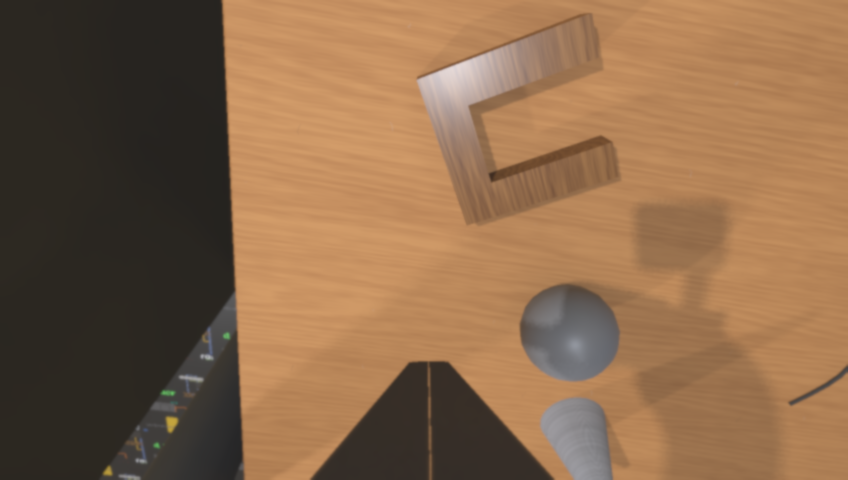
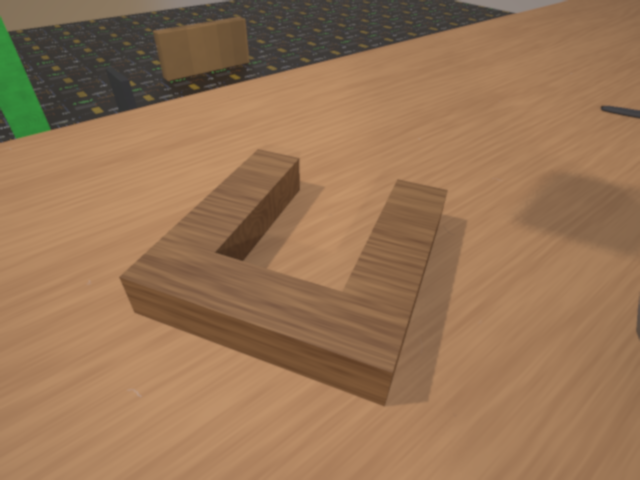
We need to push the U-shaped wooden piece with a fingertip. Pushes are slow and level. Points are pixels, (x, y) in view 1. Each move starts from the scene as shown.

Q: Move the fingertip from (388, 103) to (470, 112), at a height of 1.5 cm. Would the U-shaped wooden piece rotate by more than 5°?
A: Yes.

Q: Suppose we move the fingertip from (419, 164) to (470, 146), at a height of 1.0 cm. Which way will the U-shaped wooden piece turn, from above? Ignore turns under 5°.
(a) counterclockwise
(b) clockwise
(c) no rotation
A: c

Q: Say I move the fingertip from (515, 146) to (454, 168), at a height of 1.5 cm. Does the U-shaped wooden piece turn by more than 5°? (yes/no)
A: yes

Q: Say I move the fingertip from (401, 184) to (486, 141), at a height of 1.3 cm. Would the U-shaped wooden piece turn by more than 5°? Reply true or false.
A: false

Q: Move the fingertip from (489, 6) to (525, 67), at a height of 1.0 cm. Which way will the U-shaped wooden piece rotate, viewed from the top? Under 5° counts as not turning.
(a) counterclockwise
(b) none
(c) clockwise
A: c

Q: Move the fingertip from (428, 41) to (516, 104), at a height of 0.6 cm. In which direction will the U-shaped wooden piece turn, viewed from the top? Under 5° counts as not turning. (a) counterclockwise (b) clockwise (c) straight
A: b
